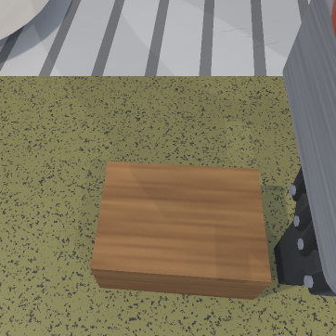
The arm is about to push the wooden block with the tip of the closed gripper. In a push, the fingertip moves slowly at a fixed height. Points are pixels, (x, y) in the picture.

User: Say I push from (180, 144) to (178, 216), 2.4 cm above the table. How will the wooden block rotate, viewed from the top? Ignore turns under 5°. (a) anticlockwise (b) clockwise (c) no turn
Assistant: c
